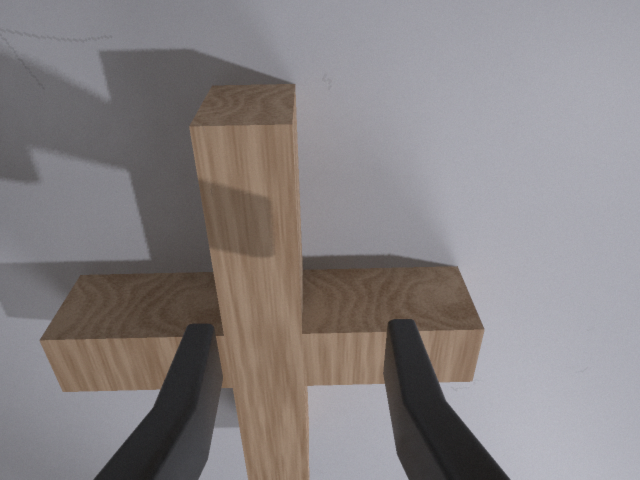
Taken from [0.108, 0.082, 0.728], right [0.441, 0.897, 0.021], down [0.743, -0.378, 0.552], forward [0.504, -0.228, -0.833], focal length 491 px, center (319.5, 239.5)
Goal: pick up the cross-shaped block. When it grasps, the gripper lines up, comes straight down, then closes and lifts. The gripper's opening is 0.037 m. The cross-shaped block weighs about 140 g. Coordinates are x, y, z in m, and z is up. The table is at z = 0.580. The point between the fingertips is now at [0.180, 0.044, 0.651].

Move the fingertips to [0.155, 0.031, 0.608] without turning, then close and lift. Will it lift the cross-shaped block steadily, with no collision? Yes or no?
No

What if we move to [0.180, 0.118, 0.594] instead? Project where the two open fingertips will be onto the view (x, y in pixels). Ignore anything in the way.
[467, 121] and [596, 119]

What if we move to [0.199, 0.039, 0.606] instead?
[258, 291] and [373, 288]

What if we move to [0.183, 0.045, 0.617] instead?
[244, 269] and [374, 266]

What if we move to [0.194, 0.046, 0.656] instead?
[255, 405] and [417, 401]

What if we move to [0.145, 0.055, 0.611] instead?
[203, 131] and [350, 128]

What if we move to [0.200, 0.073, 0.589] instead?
[353, 226] and [463, 223]

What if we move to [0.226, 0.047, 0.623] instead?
[318, 374] and [434, 371]
